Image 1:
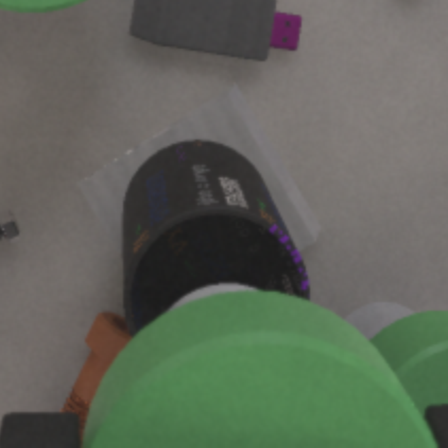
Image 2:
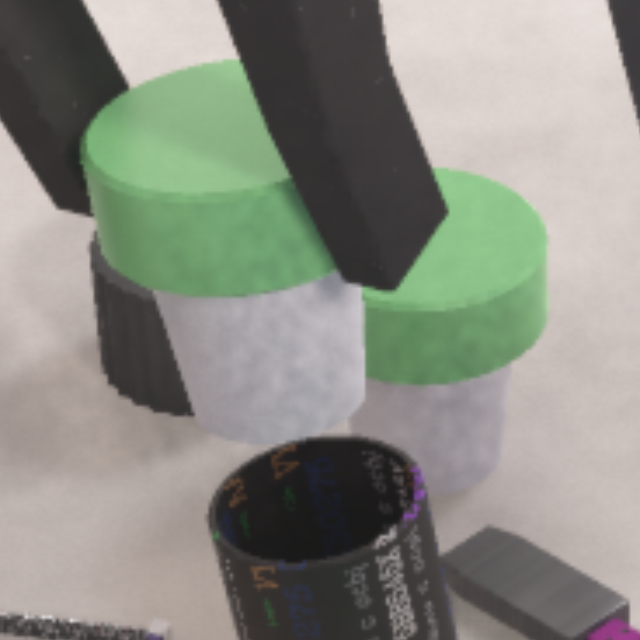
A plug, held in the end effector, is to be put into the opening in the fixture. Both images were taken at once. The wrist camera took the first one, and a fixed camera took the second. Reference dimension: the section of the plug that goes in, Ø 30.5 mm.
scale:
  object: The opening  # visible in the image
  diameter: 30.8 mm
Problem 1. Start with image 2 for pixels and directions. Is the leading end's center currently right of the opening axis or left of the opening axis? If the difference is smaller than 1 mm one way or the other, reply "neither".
Left

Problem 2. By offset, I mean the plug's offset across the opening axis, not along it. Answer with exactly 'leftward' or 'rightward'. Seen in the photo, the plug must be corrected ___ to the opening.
rightward
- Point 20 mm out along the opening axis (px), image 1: (229, 351)
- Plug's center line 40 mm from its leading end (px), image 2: (235, 154)
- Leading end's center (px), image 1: (227, 365)
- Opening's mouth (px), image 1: (217, 298)

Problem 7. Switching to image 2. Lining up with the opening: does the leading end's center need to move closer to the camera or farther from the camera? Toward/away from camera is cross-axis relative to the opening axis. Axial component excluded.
Farther

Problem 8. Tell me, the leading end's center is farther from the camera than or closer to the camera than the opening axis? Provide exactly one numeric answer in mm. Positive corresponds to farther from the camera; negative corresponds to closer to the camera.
-1.4
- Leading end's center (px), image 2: (279, 398)

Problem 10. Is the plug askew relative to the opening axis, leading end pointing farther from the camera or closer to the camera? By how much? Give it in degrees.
Closer, 4.0°

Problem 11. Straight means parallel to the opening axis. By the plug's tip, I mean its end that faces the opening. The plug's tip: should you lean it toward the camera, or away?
away
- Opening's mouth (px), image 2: (315, 499)
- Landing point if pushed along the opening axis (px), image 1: (215, 310)
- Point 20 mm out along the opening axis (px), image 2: (290, 391)
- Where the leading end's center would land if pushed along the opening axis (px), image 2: (305, 506)
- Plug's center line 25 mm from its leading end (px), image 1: (245, 442)

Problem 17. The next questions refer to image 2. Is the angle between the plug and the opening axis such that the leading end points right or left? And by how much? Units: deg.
Left, 2.7°
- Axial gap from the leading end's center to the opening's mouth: 20.2 mm

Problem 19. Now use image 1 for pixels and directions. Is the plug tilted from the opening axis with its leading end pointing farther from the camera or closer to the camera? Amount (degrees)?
Farther, 4.9°

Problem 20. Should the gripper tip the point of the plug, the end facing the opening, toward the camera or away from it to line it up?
Toward the camera
